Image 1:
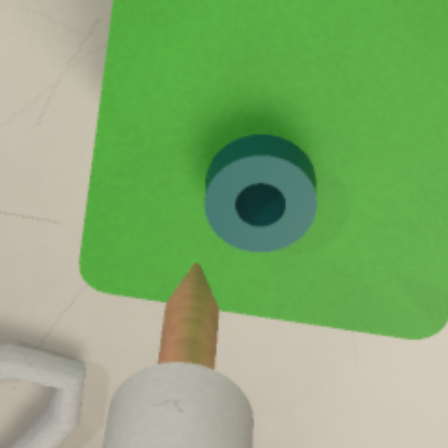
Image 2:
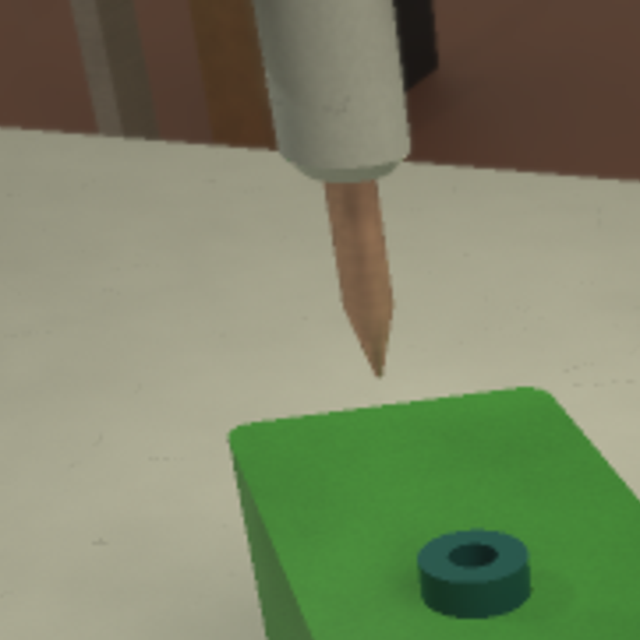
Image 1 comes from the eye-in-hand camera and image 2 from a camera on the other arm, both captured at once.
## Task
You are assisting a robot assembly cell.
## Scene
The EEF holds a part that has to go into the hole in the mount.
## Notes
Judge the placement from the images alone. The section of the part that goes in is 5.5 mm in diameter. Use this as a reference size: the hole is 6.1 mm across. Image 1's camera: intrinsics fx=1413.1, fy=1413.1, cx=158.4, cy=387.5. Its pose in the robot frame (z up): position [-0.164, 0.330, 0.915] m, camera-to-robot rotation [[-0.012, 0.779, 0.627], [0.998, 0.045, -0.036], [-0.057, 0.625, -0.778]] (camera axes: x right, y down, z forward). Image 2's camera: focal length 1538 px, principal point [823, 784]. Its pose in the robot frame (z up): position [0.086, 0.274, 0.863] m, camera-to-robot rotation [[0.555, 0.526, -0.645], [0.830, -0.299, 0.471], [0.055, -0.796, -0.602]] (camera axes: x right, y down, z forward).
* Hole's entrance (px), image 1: [260, 205]
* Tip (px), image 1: [196, 266]
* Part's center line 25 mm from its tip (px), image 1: [180, 419]
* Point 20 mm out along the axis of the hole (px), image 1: [260, 301]
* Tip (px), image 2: [379, 376]
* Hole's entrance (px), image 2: [473, 555]
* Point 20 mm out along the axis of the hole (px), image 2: [458, 402]
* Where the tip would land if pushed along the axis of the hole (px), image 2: [400, 548]
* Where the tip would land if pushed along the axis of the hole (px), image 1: [203, 160]

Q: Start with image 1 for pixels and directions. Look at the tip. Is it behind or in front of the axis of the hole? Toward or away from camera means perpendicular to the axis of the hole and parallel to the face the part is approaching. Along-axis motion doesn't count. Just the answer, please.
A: In front

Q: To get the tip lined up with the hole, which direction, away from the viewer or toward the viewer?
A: Away

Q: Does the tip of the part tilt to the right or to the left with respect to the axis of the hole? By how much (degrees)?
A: Right, 1°

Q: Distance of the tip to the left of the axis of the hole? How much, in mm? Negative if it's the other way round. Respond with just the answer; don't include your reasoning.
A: 7

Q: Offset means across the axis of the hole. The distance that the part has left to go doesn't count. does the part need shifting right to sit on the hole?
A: yes
